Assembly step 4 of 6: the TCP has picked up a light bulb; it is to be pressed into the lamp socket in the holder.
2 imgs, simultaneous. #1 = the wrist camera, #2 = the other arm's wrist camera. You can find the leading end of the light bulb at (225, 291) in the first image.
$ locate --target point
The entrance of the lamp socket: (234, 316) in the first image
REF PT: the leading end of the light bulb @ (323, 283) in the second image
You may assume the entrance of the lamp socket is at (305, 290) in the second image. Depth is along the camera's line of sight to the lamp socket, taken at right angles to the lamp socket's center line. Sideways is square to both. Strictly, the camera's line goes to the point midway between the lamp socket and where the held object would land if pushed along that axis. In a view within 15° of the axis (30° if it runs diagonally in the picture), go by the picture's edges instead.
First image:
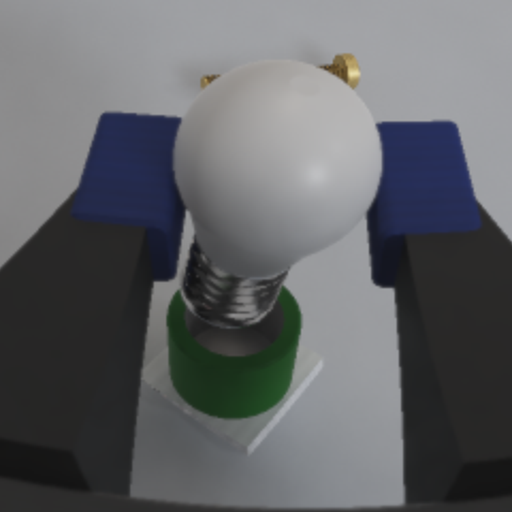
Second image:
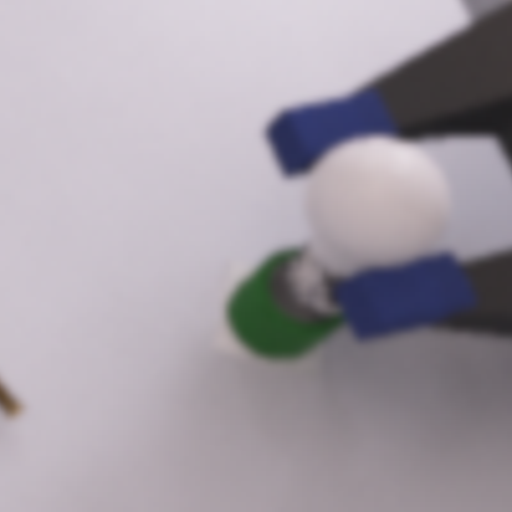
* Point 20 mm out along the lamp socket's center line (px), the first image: (240, 222)
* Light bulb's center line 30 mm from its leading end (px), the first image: (289, 127)
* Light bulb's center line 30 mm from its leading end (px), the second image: (385, 186)
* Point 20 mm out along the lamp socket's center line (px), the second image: (353, 247)
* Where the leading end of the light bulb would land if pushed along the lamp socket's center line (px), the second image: (309, 296)
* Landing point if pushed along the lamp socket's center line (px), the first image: (224, 317)

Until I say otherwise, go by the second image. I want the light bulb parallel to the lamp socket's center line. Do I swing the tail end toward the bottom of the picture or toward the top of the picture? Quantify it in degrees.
Down, 9°
